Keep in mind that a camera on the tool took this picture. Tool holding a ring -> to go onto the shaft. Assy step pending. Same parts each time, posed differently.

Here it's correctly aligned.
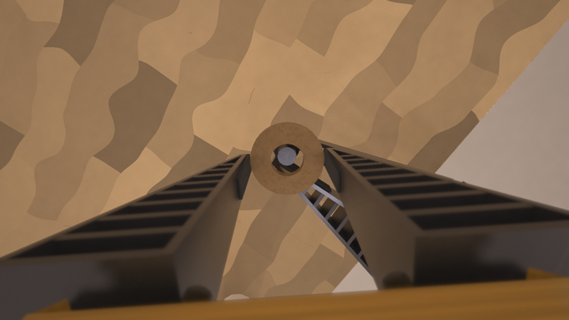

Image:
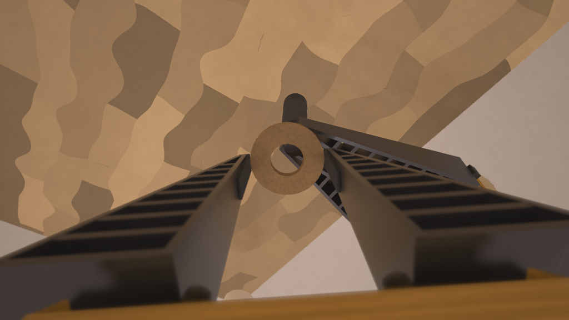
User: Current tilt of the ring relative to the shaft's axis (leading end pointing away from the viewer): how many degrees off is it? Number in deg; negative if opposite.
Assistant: 20
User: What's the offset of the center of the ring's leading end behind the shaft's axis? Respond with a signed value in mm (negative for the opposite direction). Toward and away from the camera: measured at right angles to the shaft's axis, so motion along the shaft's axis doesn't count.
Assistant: 1
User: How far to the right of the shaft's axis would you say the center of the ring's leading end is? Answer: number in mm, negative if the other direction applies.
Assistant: -4
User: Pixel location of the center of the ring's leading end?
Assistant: (287, 157)
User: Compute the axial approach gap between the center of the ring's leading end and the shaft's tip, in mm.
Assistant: 8 mm

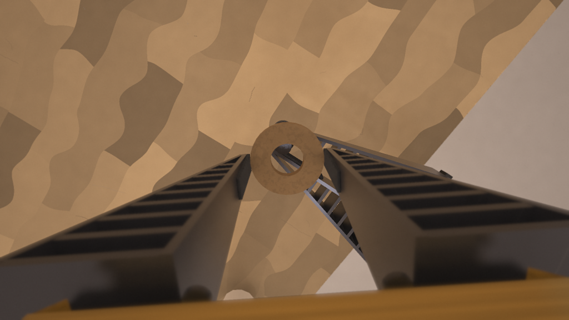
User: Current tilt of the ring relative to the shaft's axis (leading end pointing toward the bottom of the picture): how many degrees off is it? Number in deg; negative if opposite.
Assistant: 0
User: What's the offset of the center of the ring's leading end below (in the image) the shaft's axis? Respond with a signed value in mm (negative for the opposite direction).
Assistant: 0
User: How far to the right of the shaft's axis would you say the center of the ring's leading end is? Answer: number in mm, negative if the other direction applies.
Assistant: 2
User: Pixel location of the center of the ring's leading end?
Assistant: (287, 157)
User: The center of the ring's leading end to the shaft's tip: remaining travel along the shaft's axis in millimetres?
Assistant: Hard to tell when looking along the axis: roughly 20 to 40 mm. A look from the side would help.

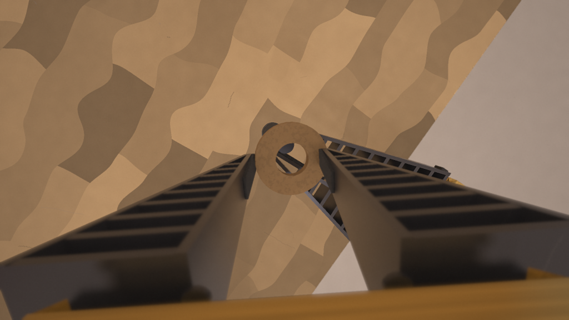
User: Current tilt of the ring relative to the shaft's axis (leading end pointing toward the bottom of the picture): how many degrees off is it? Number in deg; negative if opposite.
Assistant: 0
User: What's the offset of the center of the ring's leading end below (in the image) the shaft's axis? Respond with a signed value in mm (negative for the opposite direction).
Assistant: 5
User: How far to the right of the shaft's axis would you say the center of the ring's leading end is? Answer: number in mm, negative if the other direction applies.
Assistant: 0
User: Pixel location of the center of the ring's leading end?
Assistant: (290, 157)
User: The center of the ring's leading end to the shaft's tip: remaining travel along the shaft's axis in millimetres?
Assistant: Hard to tell when looking along the axis: roughly 7 to 26 mm. A look from the side would help.

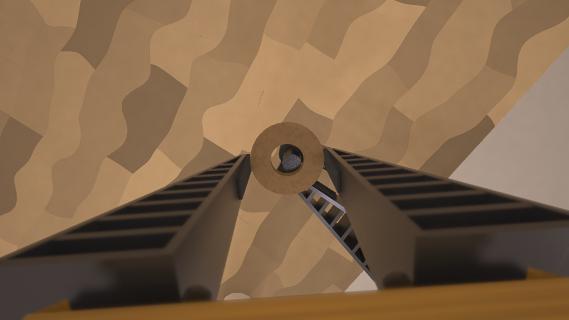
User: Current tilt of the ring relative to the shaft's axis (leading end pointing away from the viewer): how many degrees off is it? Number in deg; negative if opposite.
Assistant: 0
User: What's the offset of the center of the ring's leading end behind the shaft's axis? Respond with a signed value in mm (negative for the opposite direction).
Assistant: -4
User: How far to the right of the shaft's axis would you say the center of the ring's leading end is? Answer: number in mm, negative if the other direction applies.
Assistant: -3
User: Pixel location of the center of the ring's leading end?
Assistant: (287, 157)
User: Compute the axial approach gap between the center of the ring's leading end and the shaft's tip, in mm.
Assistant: 1 mm

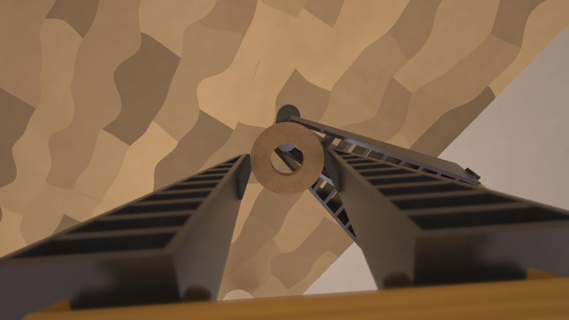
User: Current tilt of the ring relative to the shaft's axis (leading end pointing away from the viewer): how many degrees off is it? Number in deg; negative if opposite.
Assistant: 7
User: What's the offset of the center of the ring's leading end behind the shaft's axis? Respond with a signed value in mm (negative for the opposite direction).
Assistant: 7
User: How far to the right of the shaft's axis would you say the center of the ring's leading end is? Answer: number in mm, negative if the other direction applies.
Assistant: 1
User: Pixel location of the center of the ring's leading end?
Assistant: (287, 157)
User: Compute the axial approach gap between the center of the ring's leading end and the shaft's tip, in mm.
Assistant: 5 mm

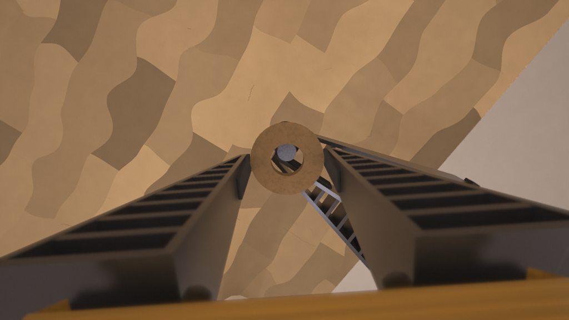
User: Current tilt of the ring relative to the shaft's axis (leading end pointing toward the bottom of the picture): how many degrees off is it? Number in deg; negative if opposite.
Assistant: 0
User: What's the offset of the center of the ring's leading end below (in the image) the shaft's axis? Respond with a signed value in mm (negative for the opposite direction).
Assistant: 3
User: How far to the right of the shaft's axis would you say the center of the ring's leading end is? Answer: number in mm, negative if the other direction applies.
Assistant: 0
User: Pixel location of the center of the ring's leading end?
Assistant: (287, 157)
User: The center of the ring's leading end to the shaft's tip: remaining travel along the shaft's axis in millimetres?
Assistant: Hard to tell when looking along the axis: roughly 0 to 12 mm. A look from the side would help.

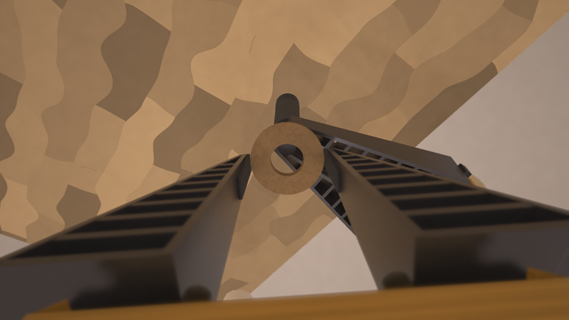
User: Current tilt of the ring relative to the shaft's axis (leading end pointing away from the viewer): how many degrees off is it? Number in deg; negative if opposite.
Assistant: 19
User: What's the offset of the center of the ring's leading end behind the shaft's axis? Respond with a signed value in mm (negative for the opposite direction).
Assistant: 2
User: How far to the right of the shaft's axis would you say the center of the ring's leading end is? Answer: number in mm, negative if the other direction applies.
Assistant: 0
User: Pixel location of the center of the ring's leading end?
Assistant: (287, 157)
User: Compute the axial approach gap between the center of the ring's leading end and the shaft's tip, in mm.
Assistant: 7 mm
